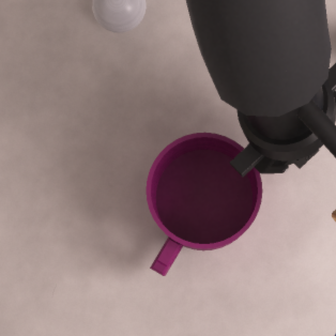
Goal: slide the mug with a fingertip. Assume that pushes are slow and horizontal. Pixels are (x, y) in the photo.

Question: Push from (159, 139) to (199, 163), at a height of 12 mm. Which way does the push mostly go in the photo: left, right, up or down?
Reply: right

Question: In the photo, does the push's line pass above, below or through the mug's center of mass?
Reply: Above it

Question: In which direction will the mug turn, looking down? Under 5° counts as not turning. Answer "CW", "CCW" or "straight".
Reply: CW
